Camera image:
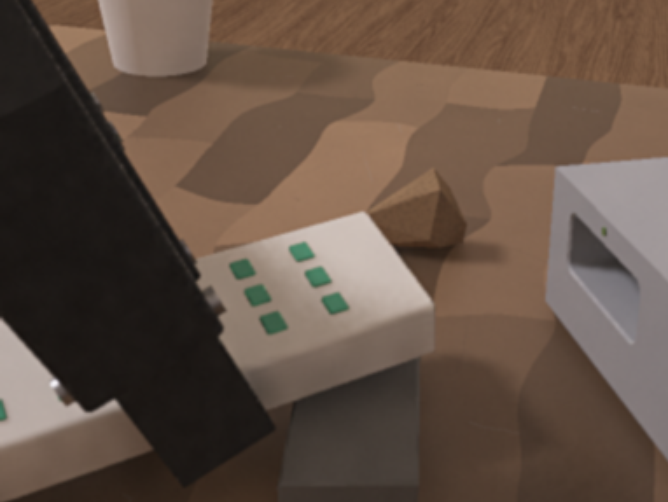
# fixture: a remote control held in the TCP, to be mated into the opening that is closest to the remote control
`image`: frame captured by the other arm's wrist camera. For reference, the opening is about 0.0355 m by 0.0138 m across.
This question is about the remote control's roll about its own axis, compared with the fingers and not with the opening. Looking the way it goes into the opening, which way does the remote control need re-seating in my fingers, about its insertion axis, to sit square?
Counterclockwise
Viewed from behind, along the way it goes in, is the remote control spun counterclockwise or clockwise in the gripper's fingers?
clockwise
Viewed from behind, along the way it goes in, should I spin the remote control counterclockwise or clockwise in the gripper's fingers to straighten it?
counterclockwise
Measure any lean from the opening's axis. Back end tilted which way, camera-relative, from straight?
Toward the camera.
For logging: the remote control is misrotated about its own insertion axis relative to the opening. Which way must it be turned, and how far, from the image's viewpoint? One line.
counterclockwise 11 degrees
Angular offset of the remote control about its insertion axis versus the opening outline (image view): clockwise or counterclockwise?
clockwise
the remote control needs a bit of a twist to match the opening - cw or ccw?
ccw
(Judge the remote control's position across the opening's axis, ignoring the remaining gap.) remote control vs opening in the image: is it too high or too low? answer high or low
high
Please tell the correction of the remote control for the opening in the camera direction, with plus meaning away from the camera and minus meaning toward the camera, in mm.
-5.6 mm
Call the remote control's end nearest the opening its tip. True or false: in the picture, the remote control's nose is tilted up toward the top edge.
True
